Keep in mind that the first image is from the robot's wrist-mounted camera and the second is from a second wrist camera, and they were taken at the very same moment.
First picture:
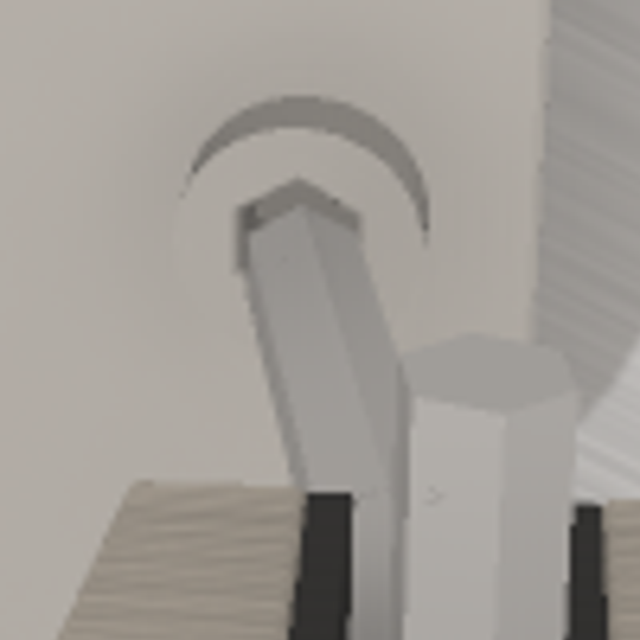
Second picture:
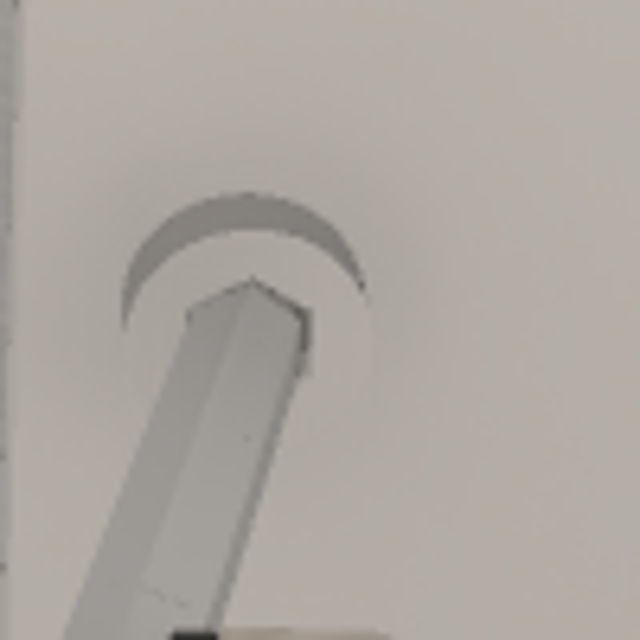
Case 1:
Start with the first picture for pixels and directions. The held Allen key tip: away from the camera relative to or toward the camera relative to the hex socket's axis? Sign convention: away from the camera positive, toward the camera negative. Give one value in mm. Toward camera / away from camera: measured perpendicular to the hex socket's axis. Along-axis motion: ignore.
+1
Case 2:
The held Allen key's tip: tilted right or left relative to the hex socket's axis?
left
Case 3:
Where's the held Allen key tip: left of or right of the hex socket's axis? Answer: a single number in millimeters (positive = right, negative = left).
0
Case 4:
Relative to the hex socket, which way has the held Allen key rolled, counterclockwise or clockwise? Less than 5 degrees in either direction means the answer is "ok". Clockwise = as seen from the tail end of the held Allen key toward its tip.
ok
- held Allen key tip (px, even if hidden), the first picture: (300, 259)
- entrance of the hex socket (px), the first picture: (298, 245)
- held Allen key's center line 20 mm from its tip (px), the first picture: (339, 396)
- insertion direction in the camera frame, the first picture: [0.01, -0.39, 0.92]
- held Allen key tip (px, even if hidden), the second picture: (247, 339)
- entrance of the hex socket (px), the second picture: (248, 344)
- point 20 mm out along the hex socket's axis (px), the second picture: (269, 494)
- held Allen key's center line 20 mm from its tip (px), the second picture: (196, 484)
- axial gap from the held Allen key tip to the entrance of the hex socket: 1 mm
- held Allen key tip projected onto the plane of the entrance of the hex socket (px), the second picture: (246, 334)
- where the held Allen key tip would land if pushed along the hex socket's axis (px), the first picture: (301, 255)
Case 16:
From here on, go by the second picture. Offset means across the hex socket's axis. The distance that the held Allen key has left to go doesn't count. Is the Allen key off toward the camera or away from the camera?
toward the camera
